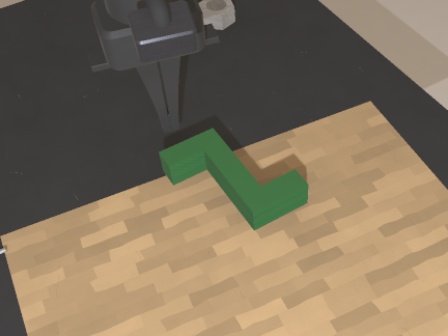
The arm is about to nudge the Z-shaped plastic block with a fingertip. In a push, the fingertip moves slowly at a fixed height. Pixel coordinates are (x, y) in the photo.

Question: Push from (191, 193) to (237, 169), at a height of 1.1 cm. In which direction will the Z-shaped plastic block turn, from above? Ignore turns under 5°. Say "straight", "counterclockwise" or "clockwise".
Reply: clockwise
